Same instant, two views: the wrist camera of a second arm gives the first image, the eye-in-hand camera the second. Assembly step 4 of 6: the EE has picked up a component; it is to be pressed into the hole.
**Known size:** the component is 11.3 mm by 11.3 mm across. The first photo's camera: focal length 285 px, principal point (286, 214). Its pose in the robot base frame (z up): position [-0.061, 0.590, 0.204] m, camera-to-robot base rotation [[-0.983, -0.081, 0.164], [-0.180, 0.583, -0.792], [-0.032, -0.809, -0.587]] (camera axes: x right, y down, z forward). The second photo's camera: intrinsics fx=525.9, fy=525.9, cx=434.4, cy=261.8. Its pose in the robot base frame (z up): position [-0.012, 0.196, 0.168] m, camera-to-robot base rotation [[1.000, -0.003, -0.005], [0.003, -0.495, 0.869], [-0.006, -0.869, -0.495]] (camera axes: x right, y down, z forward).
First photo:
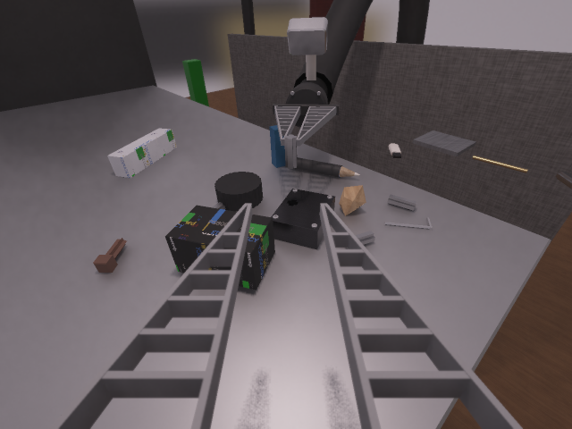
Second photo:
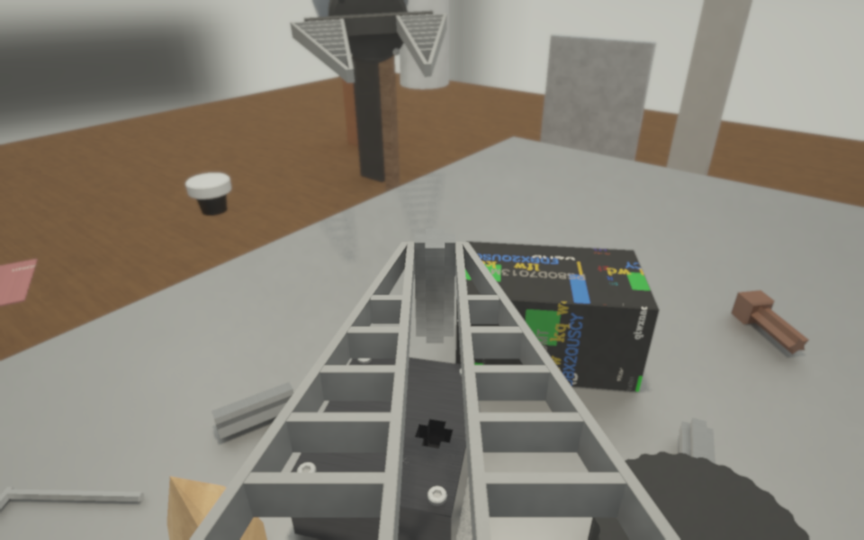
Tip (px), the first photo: (291, 166)
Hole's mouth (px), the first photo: (292, 202)
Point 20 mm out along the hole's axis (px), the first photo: (292, 187)
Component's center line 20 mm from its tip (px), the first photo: (290, 148)
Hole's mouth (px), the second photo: (434, 433)
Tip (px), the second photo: (434, 331)
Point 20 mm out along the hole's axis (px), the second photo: (433, 390)
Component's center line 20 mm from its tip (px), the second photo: (434, 275)
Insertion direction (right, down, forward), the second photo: [0.01, 0.87, 0.49]
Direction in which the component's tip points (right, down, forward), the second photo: [0.00, 0.86, 0.51]
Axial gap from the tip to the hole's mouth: 0.0447 m
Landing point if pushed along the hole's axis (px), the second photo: (435, 435)
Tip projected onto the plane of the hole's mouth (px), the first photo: (292, 202)
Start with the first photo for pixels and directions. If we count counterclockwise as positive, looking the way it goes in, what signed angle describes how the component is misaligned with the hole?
12°
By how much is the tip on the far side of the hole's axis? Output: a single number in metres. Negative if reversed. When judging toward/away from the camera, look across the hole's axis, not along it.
0.0010
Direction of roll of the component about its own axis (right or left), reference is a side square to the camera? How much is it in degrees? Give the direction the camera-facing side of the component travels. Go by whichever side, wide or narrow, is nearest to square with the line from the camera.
Hard to tell from this view: probably between 47° left and 4° left. I'd look again from closer, or from another side.
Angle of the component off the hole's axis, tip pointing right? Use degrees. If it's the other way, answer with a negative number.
0
